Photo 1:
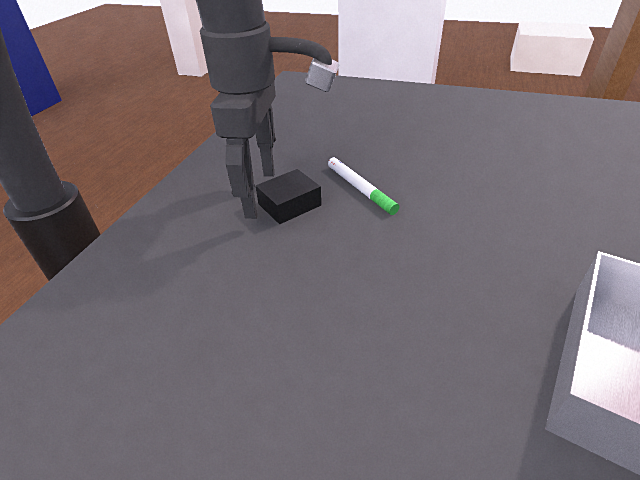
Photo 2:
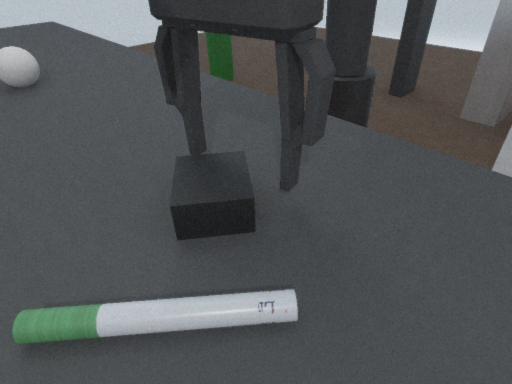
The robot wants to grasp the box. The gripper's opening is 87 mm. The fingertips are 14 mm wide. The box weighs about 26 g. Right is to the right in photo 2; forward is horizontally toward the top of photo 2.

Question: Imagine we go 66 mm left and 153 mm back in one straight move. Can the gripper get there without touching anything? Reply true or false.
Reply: false
